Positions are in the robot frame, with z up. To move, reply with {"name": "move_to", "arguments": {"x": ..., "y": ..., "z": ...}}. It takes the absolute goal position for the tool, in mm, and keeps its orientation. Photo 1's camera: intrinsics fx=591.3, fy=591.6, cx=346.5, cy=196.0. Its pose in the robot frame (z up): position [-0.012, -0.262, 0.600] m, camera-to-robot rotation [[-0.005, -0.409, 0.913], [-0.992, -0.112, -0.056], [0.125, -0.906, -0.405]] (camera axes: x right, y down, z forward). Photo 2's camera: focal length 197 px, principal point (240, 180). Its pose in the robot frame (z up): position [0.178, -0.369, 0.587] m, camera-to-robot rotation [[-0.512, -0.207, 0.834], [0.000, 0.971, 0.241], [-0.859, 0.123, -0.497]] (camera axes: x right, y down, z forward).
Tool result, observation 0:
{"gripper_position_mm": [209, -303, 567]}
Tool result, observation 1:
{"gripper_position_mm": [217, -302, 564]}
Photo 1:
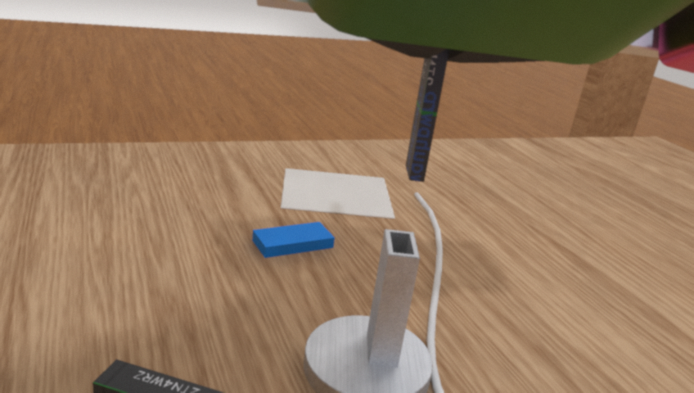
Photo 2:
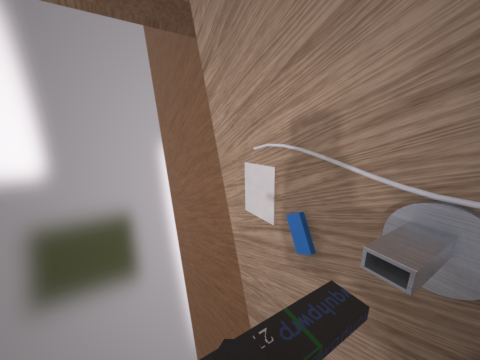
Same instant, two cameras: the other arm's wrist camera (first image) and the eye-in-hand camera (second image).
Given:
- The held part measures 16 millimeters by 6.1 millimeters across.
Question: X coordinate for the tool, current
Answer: 217

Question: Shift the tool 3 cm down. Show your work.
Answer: Now at [217, -302, 564]
Move by [0, 0, -30]
x: 217 + 0 = 217
y: -302 + 0 = -302
z: 564 - 30 = 534
Final answer: {"name": "move_to", "arguments": {"x": 217, "y": -302, "z": 534}}

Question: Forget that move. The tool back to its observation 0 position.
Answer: {"name": "move_to", "arguments": {"x": 209, "y": -303, "z": 567}}
